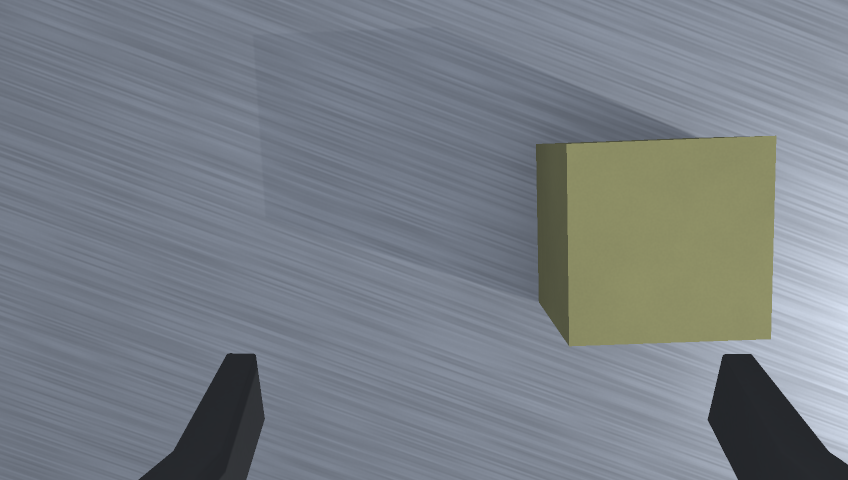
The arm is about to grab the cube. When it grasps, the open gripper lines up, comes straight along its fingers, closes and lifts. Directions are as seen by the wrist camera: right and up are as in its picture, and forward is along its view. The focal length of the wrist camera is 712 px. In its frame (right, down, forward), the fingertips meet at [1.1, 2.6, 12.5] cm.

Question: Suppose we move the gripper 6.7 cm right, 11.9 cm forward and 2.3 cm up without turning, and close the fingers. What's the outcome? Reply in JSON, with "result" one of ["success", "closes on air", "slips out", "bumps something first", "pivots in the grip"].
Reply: {"result": "success"}

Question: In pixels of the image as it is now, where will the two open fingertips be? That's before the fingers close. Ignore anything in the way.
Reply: [535, 247] and [768, 247]

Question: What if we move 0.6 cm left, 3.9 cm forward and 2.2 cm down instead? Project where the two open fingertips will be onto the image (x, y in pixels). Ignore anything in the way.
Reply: [272, 449] and [619, 450]
